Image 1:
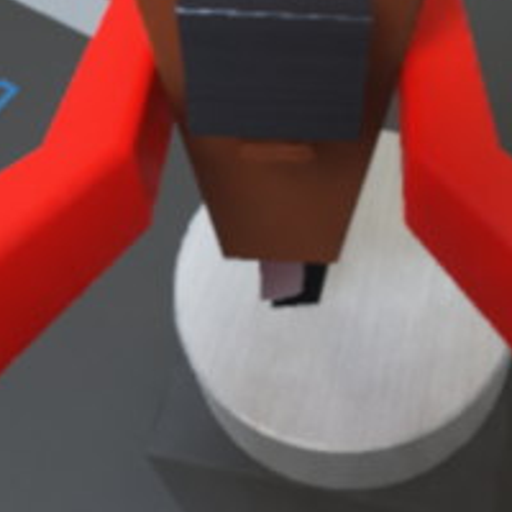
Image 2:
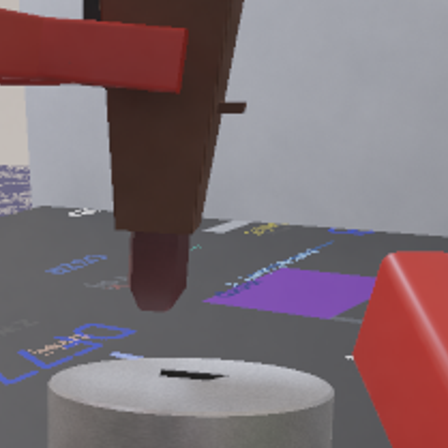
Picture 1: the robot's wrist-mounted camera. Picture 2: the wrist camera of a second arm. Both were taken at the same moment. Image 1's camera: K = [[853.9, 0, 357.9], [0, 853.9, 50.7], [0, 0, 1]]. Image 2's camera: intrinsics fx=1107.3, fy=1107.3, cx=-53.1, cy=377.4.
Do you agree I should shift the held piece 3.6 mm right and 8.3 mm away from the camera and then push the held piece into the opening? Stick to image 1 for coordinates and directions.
Not yet. Swing the held piece's tail end 6° left and 2° toward the camera, pivoting on its tip. Roll it 12° clockwise, as seen from its tail end. Then make that move, and push it straight in.
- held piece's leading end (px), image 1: (283, 278)
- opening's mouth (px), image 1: (304, 269)
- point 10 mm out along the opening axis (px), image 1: (300, 241)
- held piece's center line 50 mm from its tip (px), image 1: (285, 51)
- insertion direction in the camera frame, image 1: [0.03, 0.66, 0.75]
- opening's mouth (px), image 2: (189, 375)
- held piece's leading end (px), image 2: (152, 309)
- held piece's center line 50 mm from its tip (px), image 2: (168, 82)
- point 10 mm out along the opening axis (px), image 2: (190, 331)
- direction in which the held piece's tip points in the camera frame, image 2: [-0.01, 0.96, 0.30]
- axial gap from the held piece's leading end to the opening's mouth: 14.4 mm
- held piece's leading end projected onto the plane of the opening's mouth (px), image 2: (151, 371)
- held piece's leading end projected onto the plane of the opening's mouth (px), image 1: (291, 318)
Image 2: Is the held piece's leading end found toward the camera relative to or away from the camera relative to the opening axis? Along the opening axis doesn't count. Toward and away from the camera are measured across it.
away
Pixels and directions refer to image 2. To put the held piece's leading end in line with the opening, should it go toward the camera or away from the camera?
toward
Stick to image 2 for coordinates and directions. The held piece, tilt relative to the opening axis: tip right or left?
left
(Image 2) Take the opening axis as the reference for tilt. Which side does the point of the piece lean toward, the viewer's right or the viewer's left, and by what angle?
The viewer's left, 2°
